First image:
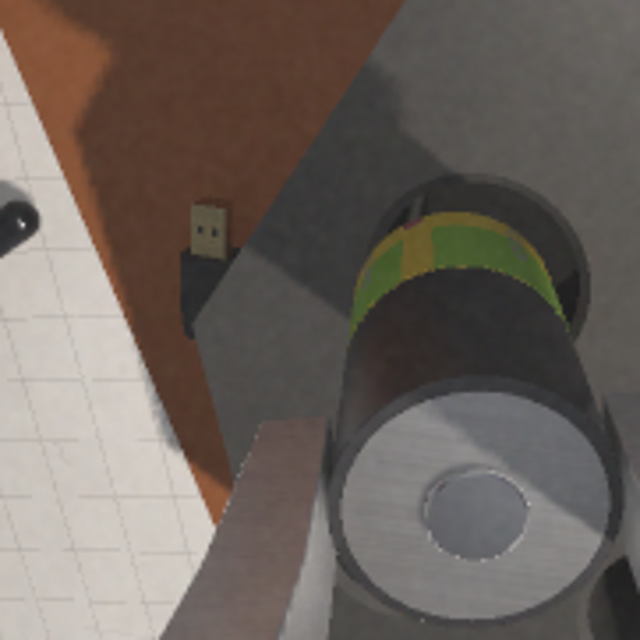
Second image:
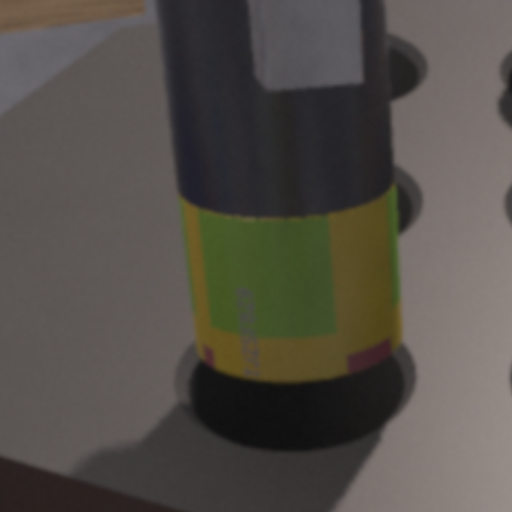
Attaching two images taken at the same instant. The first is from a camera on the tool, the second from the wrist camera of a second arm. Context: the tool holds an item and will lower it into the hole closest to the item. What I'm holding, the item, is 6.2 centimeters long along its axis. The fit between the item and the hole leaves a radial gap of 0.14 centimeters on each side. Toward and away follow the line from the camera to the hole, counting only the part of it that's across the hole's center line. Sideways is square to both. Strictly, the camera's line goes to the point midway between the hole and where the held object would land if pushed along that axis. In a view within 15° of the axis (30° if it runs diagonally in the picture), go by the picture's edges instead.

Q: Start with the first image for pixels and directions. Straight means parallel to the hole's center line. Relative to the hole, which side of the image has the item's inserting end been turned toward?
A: Left

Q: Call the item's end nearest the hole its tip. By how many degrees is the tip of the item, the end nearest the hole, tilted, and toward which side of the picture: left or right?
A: 12° to the left

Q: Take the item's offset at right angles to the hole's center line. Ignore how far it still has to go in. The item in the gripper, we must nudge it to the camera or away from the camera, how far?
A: To the camera, 1.6 mm.

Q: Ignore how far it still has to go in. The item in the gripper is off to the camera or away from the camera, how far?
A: Away from the camera, 1.6 mm.

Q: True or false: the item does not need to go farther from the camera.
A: True

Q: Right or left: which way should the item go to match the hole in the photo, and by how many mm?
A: Right, 1.6 mm

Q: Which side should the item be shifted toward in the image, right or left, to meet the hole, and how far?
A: Right, 1.6 mm

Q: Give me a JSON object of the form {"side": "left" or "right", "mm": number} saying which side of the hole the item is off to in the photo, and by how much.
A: {"side": "left", "mm": 1.6}
